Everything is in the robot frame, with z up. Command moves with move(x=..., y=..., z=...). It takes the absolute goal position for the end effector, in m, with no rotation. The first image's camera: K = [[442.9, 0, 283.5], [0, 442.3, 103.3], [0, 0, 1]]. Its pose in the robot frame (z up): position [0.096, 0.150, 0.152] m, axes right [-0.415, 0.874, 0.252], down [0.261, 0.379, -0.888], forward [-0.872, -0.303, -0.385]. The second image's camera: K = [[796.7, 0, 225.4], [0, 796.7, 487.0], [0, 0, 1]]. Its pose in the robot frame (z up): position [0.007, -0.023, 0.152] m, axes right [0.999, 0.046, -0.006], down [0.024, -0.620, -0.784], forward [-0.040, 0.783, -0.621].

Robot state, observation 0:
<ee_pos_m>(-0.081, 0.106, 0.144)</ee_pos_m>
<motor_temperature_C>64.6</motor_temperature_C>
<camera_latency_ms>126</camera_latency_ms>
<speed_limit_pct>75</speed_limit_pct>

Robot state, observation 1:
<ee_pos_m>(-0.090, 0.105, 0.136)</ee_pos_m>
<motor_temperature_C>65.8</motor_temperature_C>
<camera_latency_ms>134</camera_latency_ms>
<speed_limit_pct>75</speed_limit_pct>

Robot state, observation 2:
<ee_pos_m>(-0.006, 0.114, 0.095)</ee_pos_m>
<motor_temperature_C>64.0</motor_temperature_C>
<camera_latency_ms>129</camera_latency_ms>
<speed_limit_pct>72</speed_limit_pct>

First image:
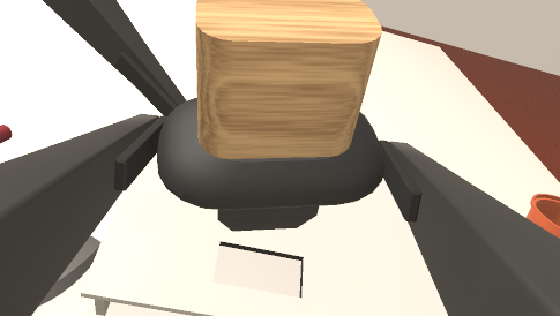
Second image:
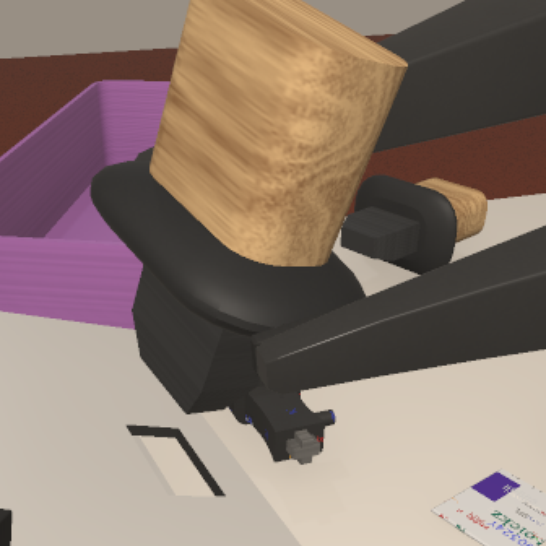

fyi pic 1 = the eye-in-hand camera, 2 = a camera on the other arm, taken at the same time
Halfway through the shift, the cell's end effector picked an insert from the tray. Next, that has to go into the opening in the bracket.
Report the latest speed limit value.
72%

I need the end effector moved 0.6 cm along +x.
move(x=0.000, y=0.114, z=0.095)

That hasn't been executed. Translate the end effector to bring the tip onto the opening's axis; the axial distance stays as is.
move(x=-0.003, y=0.120, z=0.093)
